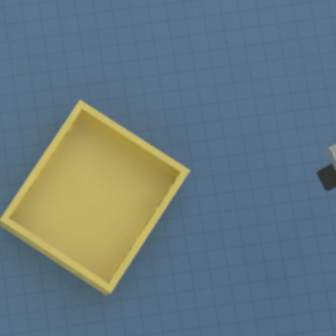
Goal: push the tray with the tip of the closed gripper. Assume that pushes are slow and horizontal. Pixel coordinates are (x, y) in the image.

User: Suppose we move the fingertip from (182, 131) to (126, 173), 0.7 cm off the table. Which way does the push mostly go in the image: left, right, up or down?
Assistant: left

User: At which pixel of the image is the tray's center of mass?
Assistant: (92, 199)

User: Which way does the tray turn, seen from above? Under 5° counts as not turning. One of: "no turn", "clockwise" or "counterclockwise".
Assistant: no turn
